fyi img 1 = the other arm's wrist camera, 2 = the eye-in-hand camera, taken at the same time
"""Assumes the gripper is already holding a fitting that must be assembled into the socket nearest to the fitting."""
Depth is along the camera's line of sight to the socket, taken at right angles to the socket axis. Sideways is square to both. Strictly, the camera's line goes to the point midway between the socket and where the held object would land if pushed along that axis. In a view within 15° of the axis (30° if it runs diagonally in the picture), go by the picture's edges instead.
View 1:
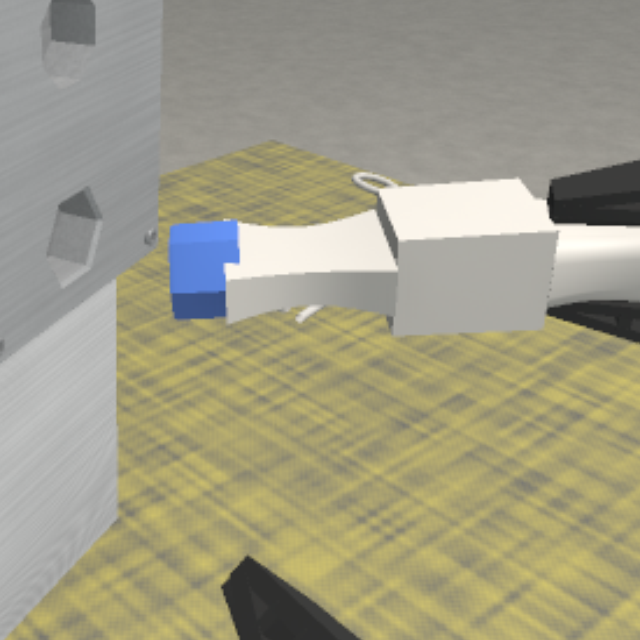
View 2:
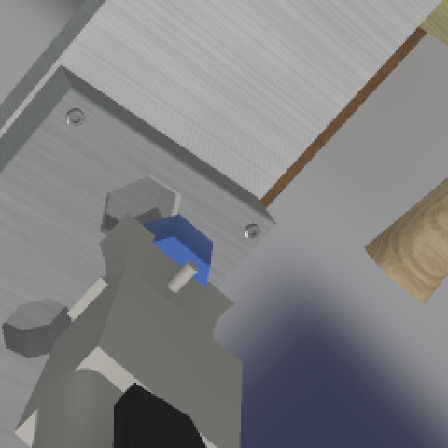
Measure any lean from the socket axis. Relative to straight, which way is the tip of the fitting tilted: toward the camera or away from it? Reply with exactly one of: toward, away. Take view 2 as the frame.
away
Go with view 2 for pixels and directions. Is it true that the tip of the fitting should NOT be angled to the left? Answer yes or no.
no
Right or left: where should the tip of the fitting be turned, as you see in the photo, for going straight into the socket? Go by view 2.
left
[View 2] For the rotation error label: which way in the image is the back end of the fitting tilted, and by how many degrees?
Left, 16°
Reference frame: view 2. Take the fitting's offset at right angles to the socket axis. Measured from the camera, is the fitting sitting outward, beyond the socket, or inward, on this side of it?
Inward
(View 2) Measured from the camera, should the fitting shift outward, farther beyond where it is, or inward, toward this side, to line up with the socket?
Outward
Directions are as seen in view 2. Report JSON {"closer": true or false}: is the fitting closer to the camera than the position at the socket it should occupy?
{"closer": true}
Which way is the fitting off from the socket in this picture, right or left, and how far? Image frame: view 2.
Right, 2.5 mm
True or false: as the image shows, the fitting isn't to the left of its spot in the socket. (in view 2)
True
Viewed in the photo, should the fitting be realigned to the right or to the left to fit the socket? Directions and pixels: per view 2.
Left
